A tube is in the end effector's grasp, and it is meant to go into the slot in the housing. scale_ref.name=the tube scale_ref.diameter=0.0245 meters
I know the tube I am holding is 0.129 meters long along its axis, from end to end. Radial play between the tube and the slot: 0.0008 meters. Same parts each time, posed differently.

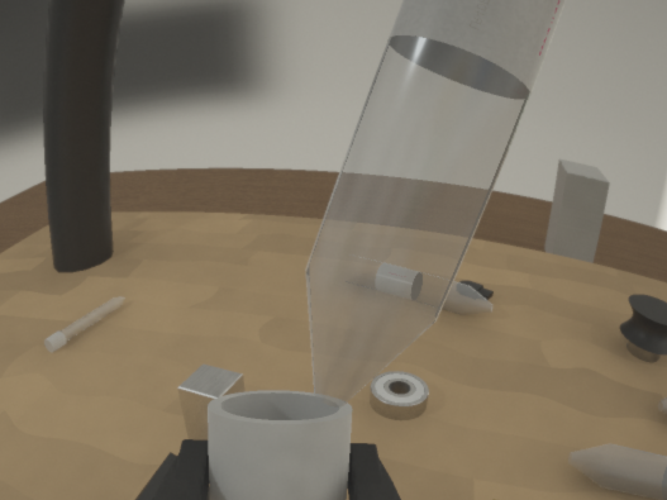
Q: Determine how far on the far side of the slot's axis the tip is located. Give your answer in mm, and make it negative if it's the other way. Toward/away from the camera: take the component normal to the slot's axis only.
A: -14.7
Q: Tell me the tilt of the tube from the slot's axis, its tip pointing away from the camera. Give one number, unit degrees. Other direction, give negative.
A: +14
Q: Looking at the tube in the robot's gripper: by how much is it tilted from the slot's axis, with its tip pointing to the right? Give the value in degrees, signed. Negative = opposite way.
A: -17
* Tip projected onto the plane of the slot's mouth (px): [328, 424]

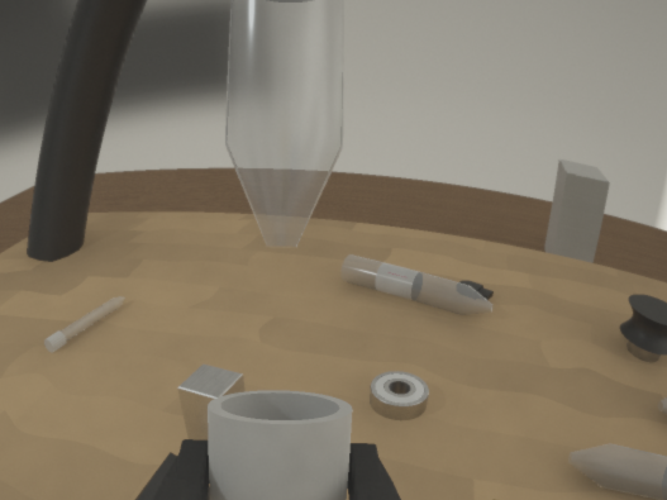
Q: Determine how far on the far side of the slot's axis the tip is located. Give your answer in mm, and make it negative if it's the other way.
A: -0.4
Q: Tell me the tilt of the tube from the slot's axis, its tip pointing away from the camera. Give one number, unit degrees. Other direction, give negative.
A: 0
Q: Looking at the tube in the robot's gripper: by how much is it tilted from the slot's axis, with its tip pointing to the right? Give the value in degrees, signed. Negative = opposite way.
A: 0
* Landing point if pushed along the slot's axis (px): [278, 405]

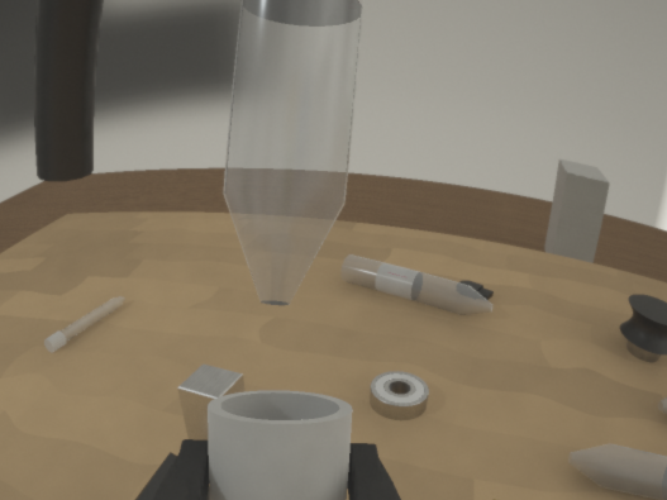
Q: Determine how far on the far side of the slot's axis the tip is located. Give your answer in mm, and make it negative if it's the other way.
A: -1.4
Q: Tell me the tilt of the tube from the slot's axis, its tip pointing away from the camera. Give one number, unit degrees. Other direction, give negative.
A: +6
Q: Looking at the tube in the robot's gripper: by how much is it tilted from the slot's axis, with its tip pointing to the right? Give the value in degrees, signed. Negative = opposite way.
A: -4
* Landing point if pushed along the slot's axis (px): [272, 406]

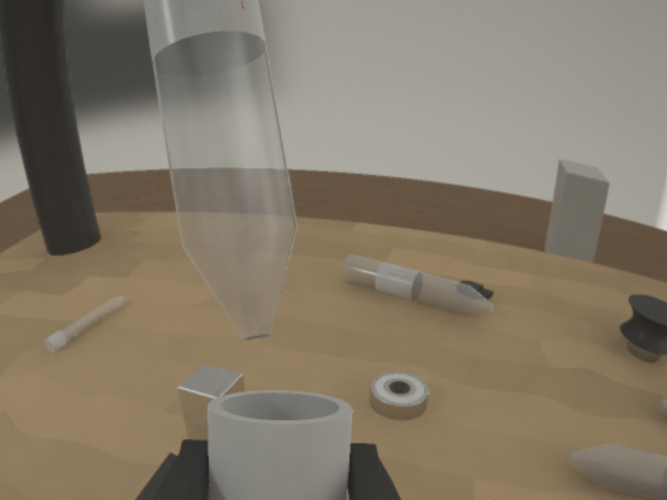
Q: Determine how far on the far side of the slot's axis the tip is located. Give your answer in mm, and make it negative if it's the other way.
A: +2.0
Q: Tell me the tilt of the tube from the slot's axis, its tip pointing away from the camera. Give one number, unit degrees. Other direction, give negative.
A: +1
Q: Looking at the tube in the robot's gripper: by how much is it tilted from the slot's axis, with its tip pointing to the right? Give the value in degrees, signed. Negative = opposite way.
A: +10
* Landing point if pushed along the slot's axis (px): [256, 402]

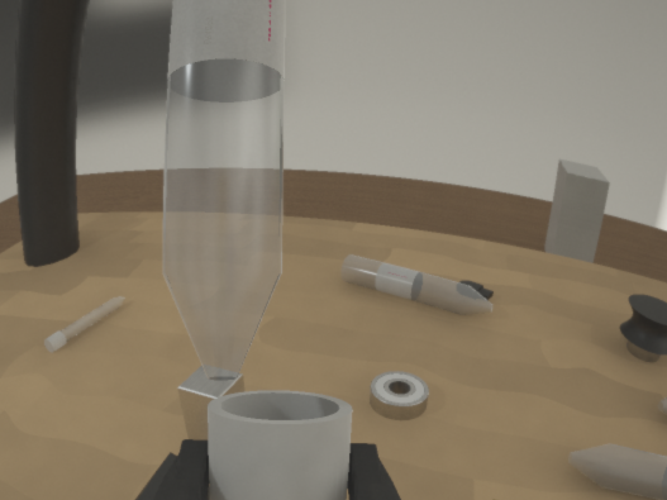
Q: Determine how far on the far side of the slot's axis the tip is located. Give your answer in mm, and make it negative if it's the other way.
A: -3.1
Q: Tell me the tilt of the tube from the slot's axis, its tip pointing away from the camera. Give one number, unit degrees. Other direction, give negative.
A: -3
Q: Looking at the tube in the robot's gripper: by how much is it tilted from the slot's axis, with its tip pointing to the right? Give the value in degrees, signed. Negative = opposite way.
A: 0
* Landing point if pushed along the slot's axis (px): [222, 408]

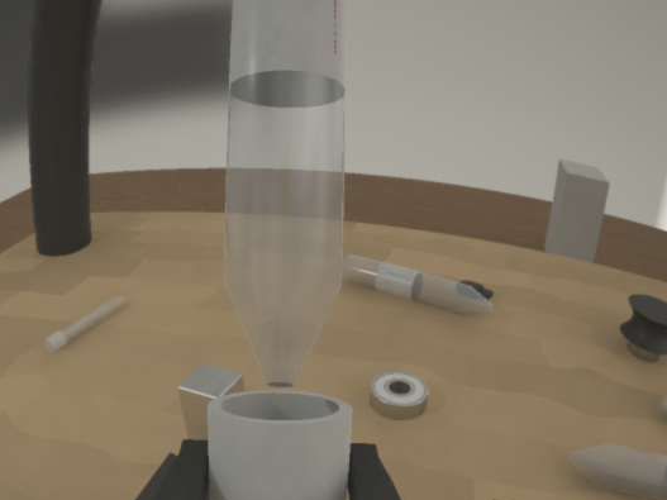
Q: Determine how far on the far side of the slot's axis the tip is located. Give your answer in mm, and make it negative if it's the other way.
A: 0.0
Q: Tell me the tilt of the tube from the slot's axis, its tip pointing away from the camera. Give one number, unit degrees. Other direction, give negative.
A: 0
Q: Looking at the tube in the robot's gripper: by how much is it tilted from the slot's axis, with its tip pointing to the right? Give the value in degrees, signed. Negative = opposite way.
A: 0
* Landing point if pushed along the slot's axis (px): [280, 405]

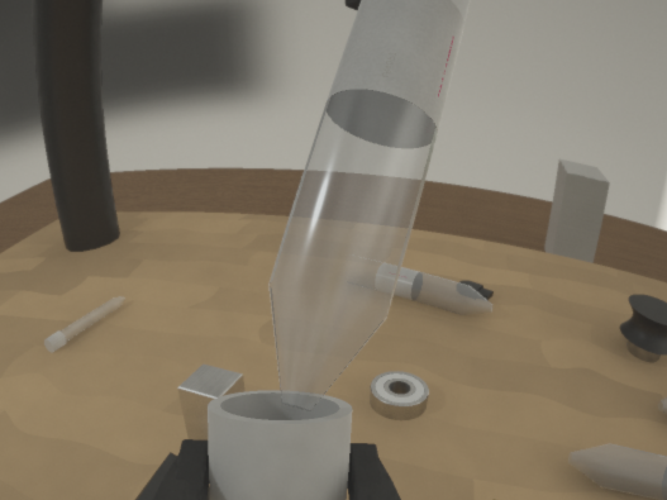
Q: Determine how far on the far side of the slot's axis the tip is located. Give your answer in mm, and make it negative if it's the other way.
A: -9.7
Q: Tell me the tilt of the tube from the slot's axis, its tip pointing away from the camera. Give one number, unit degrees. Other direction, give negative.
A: -10
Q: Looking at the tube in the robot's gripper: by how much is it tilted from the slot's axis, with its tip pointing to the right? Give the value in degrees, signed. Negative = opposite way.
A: -15
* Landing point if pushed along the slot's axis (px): [296, 416]
